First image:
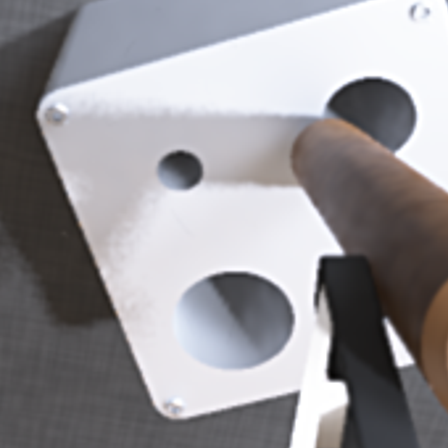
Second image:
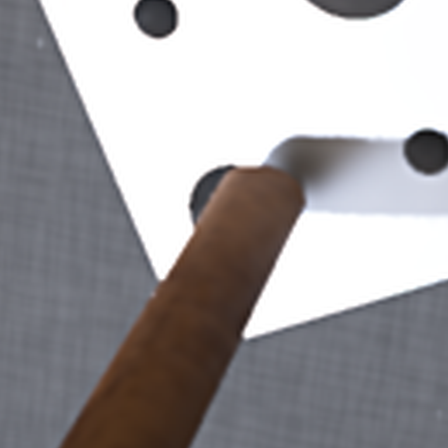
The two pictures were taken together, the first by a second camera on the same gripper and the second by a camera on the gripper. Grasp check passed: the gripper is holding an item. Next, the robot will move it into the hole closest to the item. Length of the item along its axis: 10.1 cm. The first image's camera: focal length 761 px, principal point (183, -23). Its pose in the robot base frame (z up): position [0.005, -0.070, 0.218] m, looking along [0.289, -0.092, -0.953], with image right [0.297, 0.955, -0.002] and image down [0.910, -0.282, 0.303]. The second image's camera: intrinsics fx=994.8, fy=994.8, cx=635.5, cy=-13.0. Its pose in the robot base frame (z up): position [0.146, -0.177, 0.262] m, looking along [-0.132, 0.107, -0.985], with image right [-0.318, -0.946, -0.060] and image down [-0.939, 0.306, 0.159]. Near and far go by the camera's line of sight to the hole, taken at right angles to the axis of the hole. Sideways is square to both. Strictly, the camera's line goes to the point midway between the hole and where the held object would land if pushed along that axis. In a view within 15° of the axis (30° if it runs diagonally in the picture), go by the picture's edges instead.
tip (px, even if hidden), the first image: (328, 157)
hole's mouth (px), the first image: (369, 119)
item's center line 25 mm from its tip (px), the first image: (352, 181)
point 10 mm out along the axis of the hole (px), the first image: (379, 141)
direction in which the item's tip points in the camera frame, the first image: [0.01, 0.05, 1.00]
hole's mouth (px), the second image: (235, 210)
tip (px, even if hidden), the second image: (267, 190)
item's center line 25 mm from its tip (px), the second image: (219, 277)
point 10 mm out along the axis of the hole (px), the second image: (214, 229)
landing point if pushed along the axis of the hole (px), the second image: (277, 181)
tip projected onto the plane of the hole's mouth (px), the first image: (324, 145)
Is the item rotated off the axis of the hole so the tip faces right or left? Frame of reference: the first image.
left
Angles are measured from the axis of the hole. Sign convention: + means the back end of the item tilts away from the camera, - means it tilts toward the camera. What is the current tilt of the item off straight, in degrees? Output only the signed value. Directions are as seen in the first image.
-19
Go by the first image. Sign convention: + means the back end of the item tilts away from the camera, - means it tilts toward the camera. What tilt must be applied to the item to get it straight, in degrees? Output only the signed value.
+19
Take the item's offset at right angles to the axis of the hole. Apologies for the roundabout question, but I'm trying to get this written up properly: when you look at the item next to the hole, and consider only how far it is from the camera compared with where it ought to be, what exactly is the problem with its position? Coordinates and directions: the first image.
It's too far from the camera
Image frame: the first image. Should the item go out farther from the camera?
No
